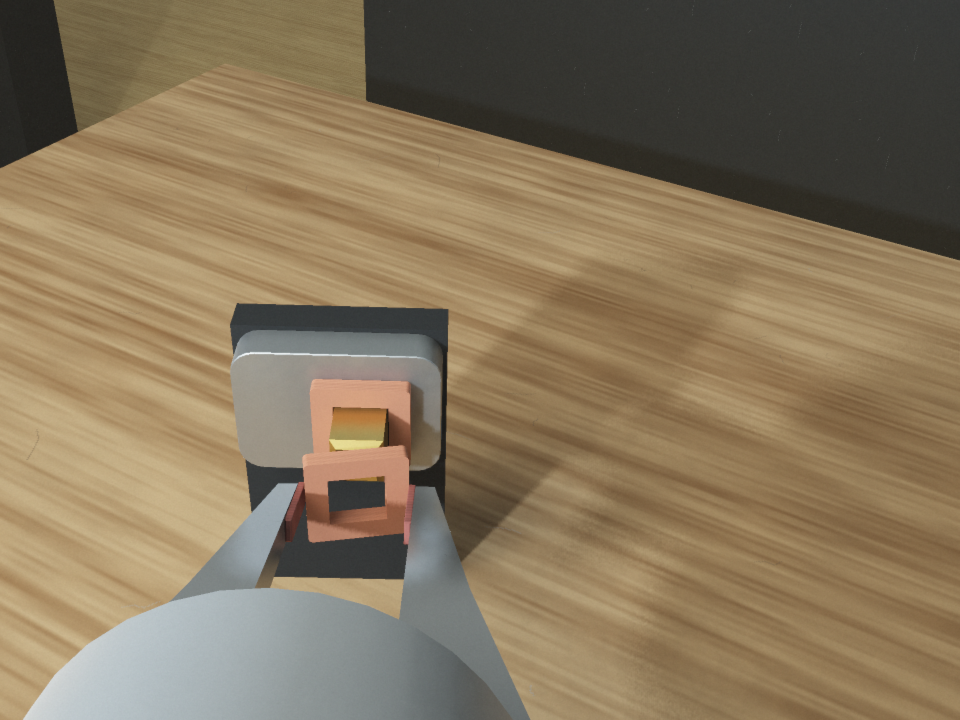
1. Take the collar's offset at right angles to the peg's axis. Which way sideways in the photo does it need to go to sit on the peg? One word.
left

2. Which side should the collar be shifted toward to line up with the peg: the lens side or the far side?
the lens side

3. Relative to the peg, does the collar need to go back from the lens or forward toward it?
Forward toward the lens, 6 mm.

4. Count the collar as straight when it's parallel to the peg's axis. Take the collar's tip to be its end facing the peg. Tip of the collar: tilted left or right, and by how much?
Left by 10°
